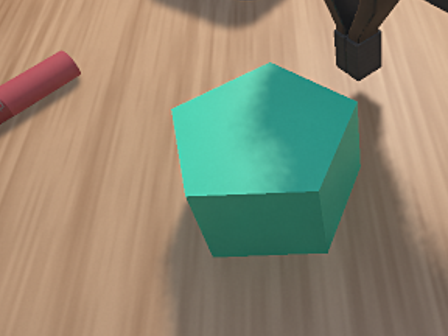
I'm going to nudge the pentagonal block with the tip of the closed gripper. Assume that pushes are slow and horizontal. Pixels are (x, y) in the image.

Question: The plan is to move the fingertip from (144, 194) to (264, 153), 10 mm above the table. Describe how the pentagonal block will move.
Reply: It slides, and turns clockwise by about 15° (seen from above).
